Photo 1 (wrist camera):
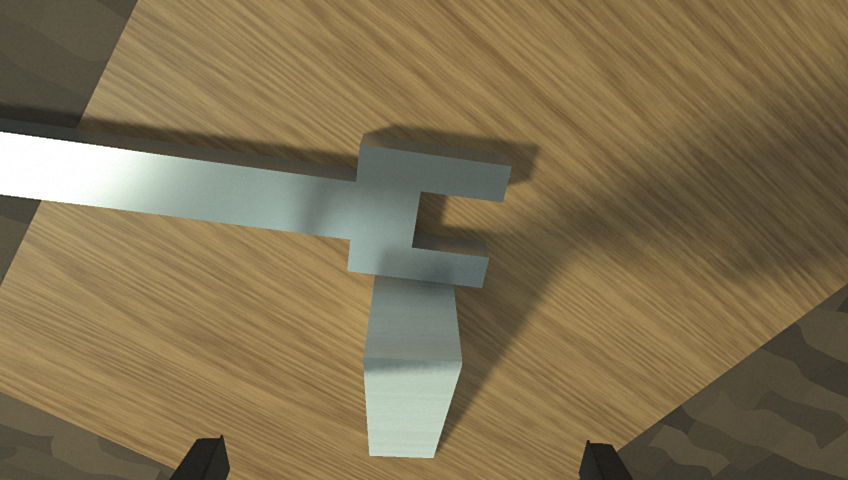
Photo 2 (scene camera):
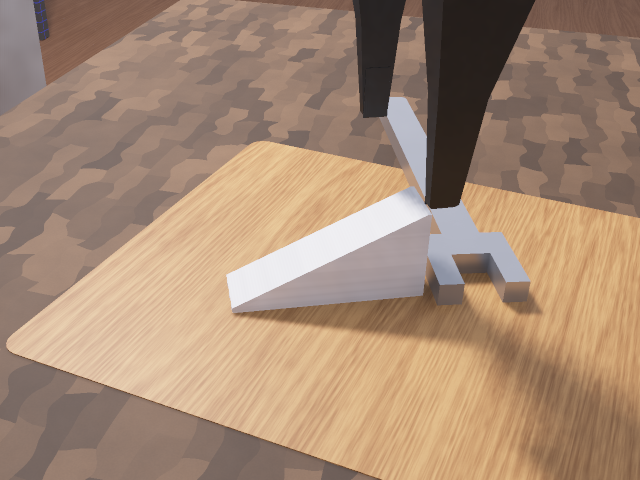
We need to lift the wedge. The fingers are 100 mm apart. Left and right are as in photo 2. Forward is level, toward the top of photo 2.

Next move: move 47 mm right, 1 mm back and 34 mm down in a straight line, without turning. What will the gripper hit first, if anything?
Nothing
